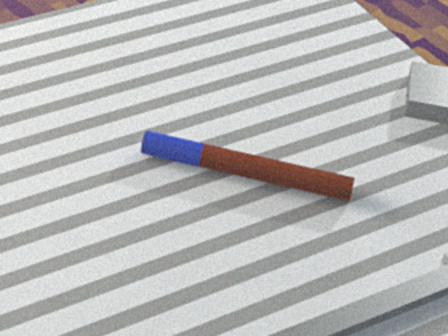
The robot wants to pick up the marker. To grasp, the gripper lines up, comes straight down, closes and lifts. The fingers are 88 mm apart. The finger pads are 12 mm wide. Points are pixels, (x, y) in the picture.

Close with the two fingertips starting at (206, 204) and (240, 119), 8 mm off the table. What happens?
It's held firmly, and lifts cleanly.
